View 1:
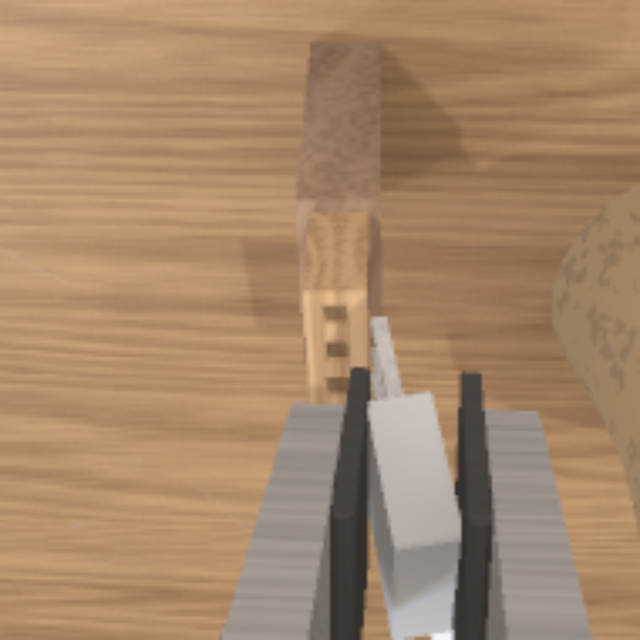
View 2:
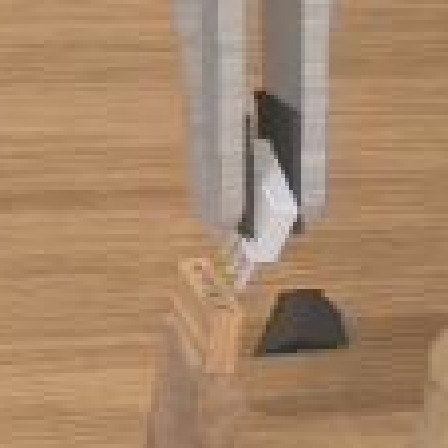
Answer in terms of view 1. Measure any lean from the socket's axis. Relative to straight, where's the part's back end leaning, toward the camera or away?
It's leaning away from the camera.
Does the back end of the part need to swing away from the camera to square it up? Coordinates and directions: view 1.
No
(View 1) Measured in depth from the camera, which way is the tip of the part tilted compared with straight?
Toward the camera
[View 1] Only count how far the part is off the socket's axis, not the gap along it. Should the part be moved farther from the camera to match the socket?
Yes
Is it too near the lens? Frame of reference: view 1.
Yes
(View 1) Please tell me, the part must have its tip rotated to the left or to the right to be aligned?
To the right.
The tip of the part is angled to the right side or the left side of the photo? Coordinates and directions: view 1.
It is angled to the left side.
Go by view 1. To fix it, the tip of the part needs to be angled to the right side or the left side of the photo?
It needs to be angled to the right side.
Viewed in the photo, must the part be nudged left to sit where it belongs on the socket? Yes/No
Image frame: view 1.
Yes
